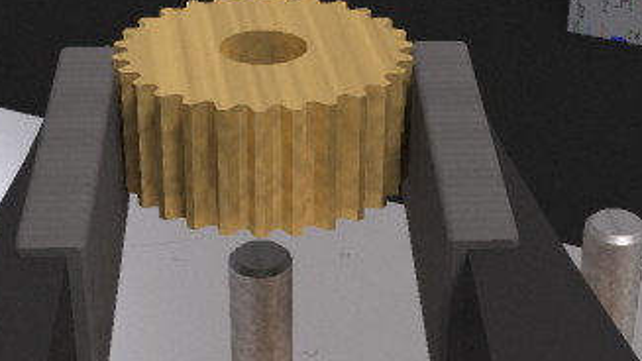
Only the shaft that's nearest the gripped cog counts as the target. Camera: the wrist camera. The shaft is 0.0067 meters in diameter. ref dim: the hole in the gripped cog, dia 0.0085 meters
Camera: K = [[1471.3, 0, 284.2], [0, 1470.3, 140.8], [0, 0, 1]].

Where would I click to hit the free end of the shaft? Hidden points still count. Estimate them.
(260, 254)

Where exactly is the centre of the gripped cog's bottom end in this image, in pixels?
(264, 164)

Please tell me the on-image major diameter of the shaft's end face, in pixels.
52 px

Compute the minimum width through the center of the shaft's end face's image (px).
29 px

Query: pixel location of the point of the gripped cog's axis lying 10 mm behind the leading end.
(263, 73)

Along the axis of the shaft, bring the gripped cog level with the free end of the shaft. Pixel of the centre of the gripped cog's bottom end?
(265, 255)

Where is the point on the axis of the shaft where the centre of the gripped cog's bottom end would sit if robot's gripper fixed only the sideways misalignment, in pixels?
(258, 163)

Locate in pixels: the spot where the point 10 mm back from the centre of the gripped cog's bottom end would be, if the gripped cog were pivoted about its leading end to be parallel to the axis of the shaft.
(263, 76)

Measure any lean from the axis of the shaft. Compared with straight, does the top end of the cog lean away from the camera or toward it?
away

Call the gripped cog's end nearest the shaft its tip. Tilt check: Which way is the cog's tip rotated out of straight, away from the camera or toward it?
The tip is rotated 4° toward the camera.

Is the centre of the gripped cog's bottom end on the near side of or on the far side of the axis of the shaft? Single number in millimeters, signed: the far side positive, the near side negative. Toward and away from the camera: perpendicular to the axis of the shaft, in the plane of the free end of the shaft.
-0.2
